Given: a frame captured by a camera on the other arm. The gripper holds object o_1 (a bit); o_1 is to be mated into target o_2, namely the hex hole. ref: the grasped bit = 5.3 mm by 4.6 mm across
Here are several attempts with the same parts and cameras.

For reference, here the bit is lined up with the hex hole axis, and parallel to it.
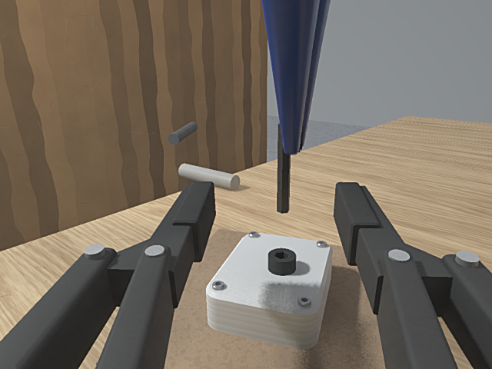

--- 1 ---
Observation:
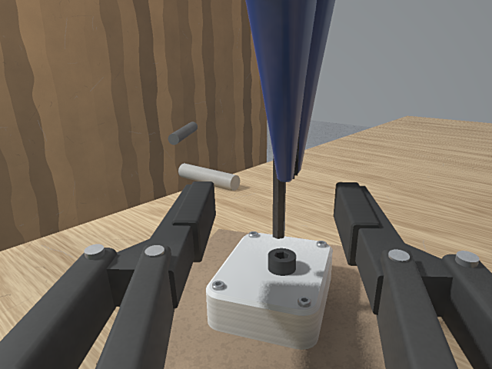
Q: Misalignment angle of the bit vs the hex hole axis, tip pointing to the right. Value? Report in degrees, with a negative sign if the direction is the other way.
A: 0
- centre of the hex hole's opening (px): [282, 254]

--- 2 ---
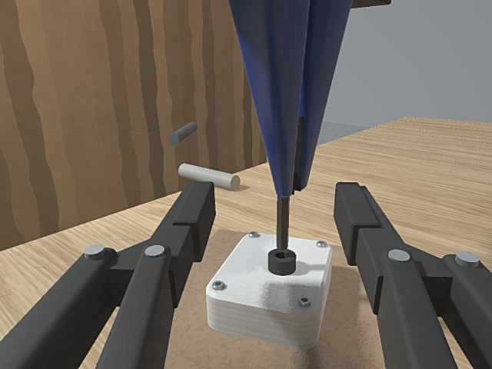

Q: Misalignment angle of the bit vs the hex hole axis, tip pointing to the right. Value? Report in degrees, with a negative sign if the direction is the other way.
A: 0
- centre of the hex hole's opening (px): [282, 254]

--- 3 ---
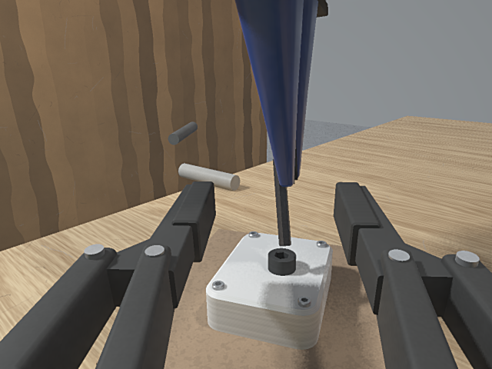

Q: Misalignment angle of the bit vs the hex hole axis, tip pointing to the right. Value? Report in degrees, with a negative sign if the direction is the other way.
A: 6
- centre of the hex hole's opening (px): [282, 254]

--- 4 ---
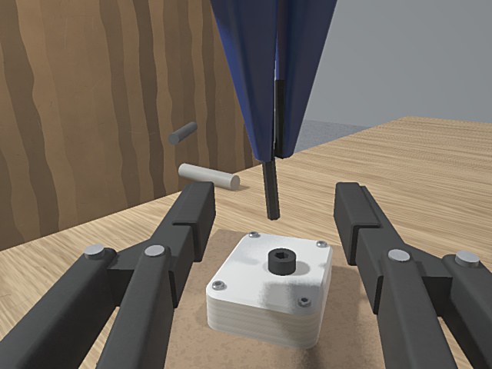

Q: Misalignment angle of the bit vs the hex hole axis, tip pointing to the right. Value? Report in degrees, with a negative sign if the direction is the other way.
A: 6
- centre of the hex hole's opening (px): [282, 254]
